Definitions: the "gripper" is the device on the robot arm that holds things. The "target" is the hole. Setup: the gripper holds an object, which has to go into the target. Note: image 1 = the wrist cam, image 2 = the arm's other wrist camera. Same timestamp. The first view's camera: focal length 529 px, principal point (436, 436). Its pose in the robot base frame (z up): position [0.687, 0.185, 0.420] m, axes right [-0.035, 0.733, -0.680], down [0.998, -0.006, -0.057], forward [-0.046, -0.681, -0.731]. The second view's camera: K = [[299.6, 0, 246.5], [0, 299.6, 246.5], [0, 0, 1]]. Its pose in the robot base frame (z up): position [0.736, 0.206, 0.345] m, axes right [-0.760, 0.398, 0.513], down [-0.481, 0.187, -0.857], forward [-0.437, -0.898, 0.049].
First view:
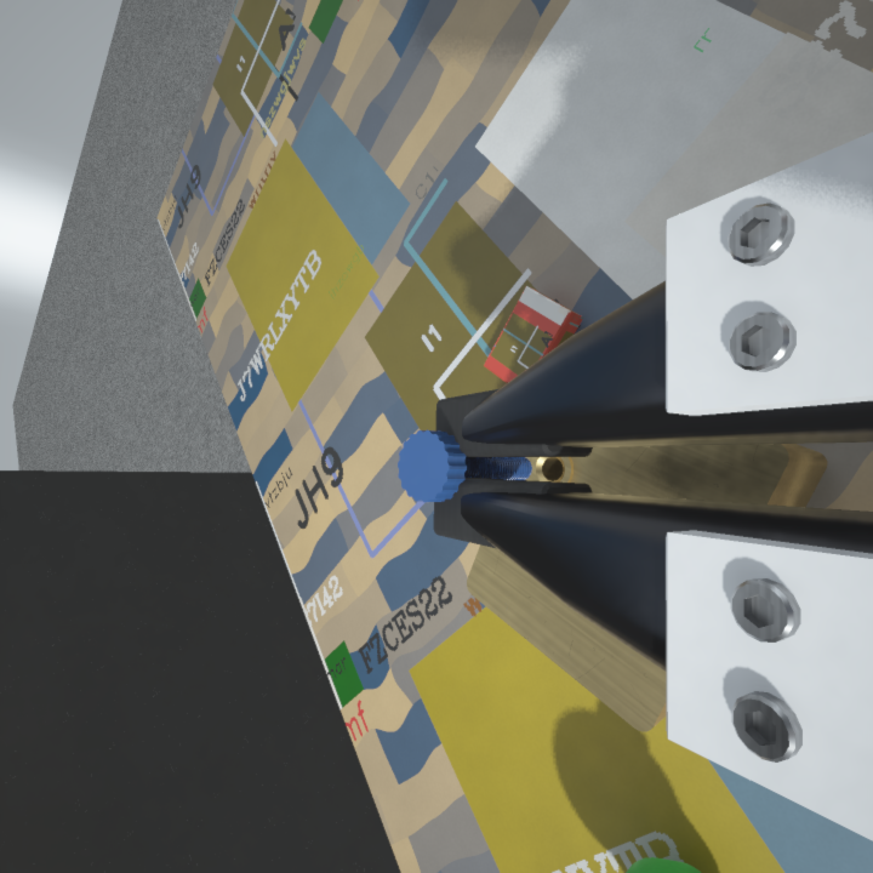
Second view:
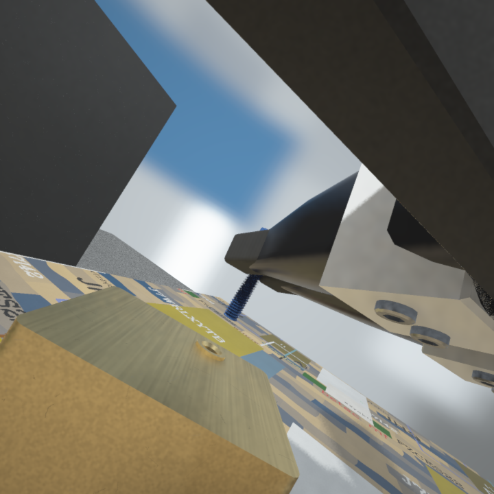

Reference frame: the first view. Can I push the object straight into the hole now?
Yes. It's lined up and straight, so guide it straight in.
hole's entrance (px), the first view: (549, 469)
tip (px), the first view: (522, 468)
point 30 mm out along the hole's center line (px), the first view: (462, 466)
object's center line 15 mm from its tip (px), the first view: (477, 467)
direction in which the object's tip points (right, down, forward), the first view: [0.68, 0.06, 0.73]
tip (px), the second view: (229, 317)
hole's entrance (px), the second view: (211, 347)
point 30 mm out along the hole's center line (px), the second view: (260, 265)
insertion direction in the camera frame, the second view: [-0.51, 0.86, -0.05]
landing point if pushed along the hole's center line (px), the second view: (211, 347)
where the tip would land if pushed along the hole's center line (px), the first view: (549, 469)
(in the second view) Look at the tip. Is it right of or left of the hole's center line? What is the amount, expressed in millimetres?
0 mm
